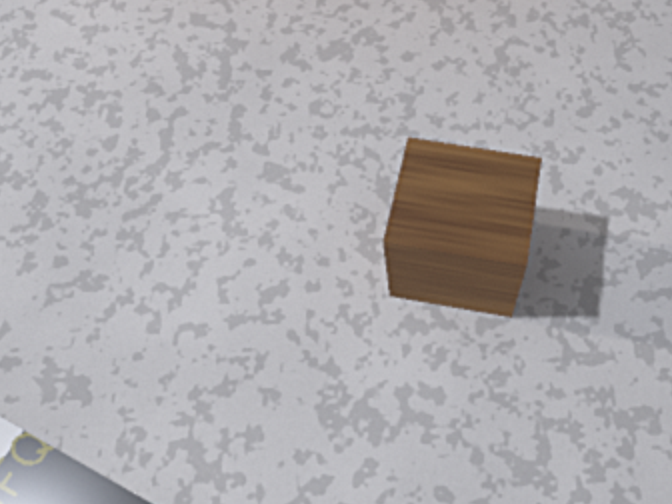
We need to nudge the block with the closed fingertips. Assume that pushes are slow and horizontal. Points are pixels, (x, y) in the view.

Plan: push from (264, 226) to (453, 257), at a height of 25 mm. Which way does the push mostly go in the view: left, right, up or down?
right

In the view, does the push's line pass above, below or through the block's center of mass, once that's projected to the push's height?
Below it

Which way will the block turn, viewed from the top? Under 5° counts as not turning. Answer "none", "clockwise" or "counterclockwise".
counterclockwise
